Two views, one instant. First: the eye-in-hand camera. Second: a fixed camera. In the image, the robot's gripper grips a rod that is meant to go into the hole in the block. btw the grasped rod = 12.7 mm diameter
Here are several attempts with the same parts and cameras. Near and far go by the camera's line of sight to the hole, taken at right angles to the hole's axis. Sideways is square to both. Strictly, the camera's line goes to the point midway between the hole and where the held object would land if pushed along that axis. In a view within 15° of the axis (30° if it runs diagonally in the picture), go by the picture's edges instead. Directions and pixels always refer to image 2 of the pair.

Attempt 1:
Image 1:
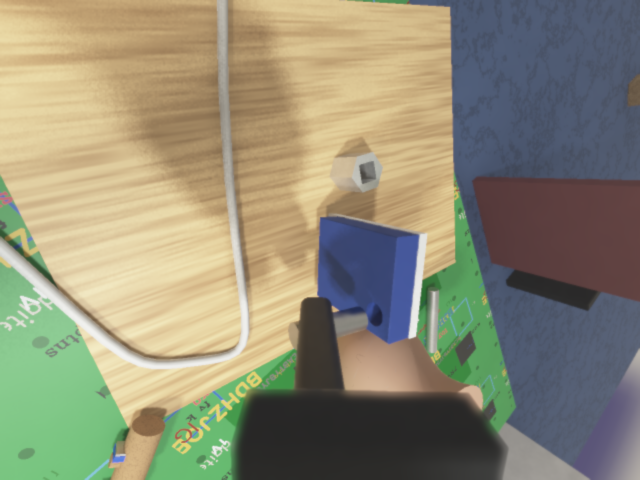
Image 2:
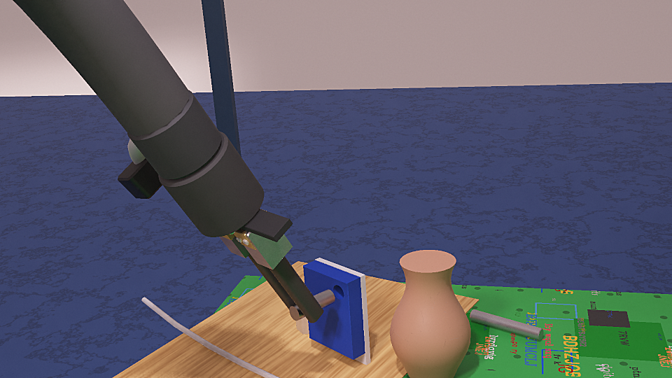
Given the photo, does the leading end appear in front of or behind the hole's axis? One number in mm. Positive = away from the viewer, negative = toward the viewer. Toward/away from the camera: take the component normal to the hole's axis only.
0
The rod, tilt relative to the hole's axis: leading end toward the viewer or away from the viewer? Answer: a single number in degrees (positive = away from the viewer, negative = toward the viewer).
0
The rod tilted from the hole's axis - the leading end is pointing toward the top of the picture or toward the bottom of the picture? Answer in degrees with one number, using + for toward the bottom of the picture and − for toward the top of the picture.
0
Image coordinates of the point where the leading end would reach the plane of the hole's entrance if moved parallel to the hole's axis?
[338, 292]
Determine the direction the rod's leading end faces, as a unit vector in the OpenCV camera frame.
[0.73, -0.26, 0.63]

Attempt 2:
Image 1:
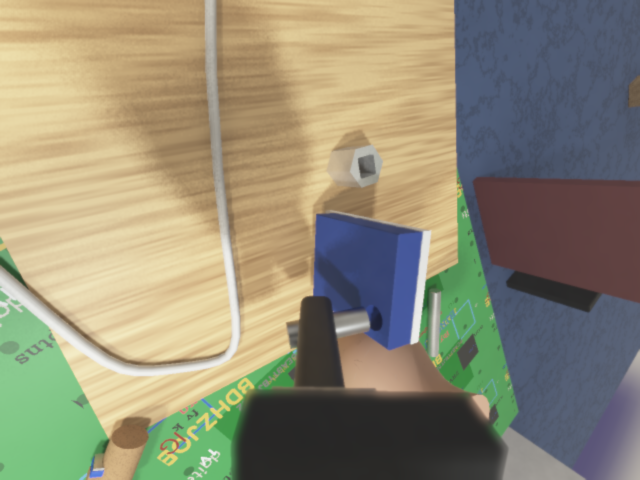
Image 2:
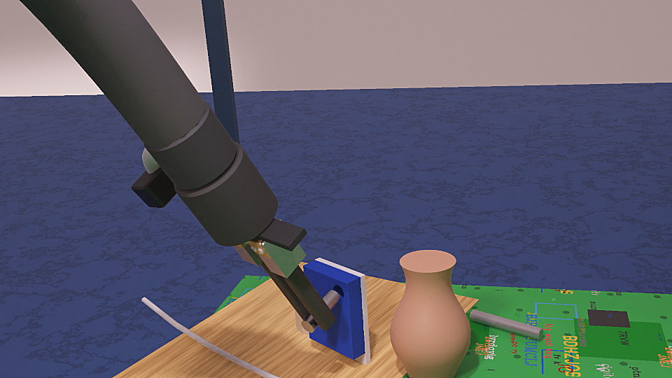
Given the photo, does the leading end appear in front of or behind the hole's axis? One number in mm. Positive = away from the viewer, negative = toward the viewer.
1
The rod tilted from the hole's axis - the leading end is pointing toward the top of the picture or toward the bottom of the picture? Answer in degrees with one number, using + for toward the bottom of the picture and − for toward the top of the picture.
-19
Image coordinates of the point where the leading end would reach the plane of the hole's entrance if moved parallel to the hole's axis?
[338, 293]
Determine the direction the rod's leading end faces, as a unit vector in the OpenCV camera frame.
[0.57, -0.56, 0.60]

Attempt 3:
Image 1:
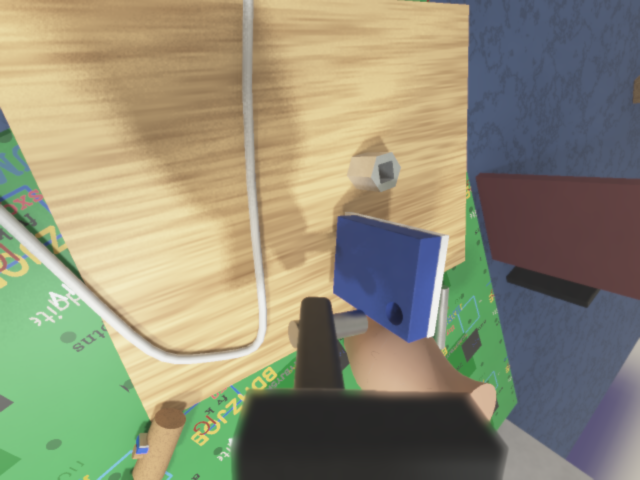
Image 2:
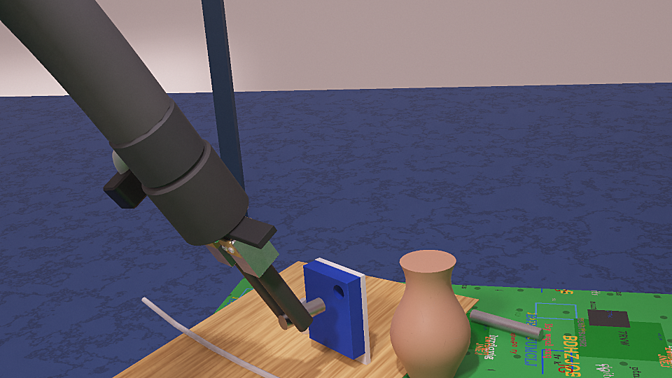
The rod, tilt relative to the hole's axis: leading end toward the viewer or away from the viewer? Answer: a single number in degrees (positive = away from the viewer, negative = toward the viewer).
-3
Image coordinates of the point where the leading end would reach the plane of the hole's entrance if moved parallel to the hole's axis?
[339, 295]
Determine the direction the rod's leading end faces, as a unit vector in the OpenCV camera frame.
[0.76, -0.28, 0.58]

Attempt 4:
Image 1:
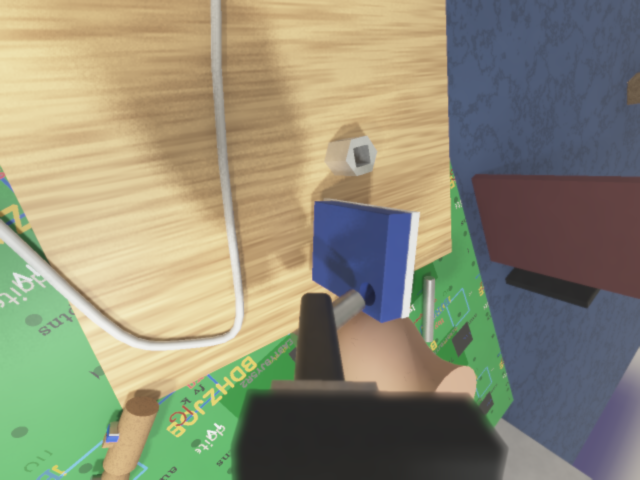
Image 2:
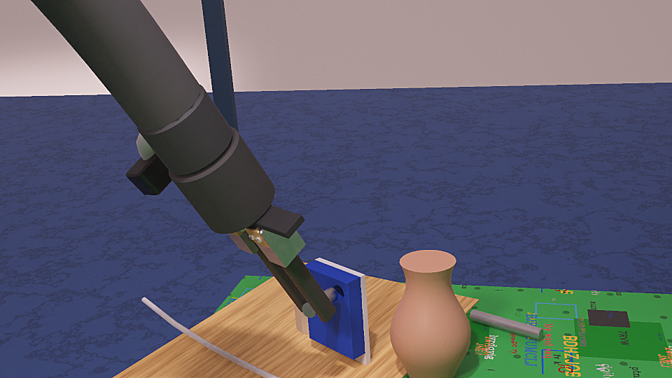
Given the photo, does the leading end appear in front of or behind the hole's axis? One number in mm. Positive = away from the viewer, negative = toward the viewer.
-2
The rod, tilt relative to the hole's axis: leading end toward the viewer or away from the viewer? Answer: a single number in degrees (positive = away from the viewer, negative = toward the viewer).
21
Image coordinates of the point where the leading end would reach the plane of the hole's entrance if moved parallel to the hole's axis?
[339, 291]
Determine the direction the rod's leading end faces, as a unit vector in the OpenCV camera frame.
[0.45, -0.20, 0.87]
